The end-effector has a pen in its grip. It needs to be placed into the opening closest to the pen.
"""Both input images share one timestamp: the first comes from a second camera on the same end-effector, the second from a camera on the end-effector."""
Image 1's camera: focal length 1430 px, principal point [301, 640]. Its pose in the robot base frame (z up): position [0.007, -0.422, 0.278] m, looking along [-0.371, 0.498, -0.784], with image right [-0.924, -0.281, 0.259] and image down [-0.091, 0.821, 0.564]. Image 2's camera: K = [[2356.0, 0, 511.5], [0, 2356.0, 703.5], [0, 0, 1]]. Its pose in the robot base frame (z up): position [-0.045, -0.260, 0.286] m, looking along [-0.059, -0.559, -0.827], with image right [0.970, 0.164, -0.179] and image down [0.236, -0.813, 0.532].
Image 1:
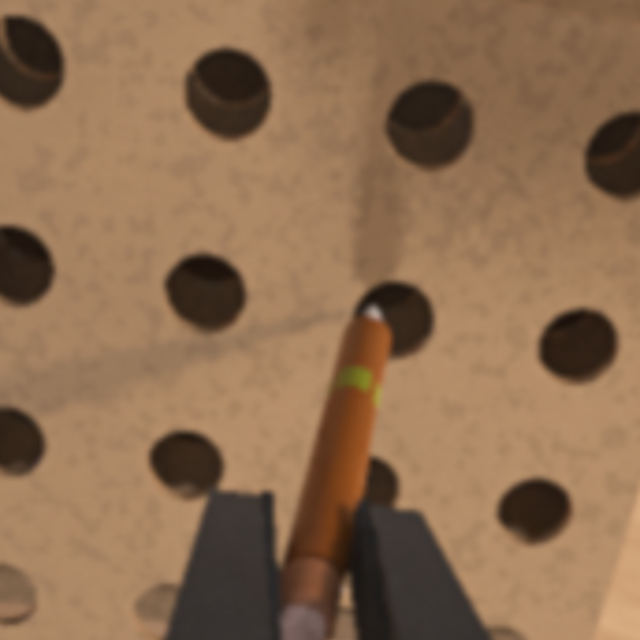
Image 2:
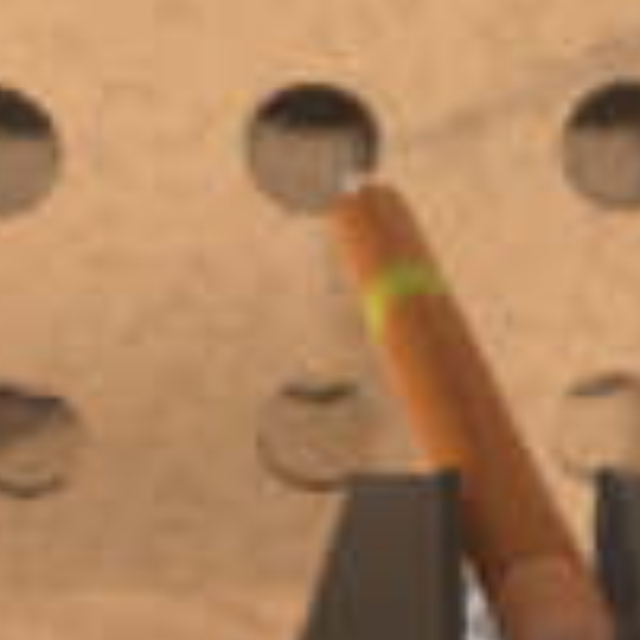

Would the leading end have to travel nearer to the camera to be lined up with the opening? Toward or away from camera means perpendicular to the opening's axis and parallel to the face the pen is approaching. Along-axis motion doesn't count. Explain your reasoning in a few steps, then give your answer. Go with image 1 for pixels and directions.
Image 1: leading end at [373, 307], opening at [393, 321]
Image 2: leading end at [352, 175], opening at [313, 149]
Let g be the gap along the axis, d the offset away from image 1's camera, and s the offset to the right in image 1
s ≈ -3.0 mm
In image 1 it looks -2.6 mm out along the axis: 0.36 g + 0.93 d + 0.02 s = -2.6
In image 2 it looks 2.6 mm out along the axis: 0.34 g - 0.91 d + 0.26 s = 2.6
Solving: g = 1.3 mm, d = -3.2 mm
Answer: no
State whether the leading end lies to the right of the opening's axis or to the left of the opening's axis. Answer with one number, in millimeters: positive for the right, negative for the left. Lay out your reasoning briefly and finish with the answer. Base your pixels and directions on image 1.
Leading end at [373, 307], opening at [393, 321]
Gap along the axis ≈ 1.3 mm
Pushed straight in, it lands at [373, 305]
Its miss has a component of 18.3 px to the left
Scale that way ≈ 6.0 px/mm
Offset = 18.3 / 6.0 = 3.1 mm
Answer: -3.1
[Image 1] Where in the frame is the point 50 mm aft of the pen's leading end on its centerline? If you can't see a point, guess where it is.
[343, 439]
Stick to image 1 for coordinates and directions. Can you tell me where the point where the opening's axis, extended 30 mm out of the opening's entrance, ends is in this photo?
[403, 394]
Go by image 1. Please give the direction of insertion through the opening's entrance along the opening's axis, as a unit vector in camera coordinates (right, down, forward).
[0.00, -0.55, 0.83]
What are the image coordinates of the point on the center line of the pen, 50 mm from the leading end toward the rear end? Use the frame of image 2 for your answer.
[442, 376]
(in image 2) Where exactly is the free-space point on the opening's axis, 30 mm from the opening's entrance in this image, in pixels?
[318, 266]
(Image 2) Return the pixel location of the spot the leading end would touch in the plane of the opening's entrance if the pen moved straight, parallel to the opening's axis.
[352, 170]
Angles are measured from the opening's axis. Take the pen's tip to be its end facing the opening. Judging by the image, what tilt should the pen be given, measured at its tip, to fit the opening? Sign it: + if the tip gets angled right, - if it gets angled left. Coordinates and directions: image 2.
7°
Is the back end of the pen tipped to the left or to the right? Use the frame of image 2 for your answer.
right
